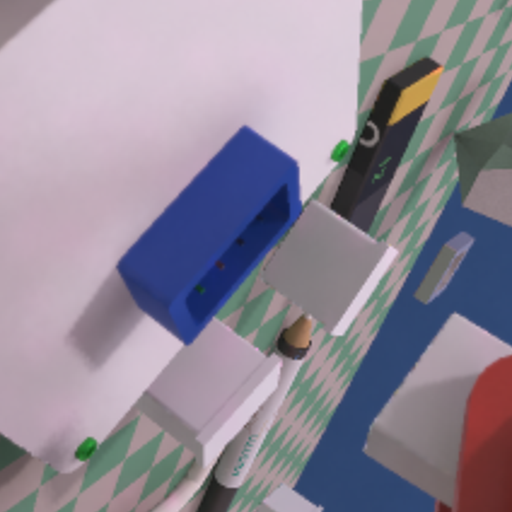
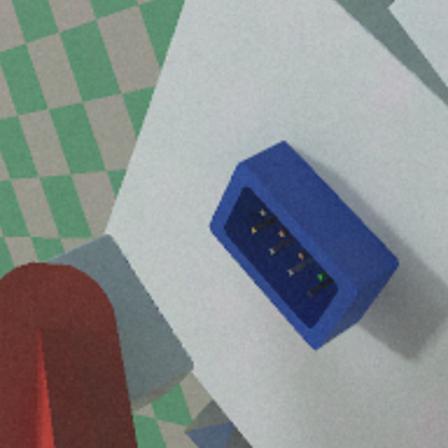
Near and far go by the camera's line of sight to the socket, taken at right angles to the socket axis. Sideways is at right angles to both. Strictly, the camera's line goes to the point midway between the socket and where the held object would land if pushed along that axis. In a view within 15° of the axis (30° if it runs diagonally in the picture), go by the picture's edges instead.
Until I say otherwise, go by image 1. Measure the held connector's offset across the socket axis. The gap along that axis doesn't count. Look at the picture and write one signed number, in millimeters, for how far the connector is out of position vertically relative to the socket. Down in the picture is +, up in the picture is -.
+0.9 mm

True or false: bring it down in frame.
False

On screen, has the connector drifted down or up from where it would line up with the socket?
Down

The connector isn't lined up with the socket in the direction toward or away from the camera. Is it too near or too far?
Too far

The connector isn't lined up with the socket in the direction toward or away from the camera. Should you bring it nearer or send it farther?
Nearer
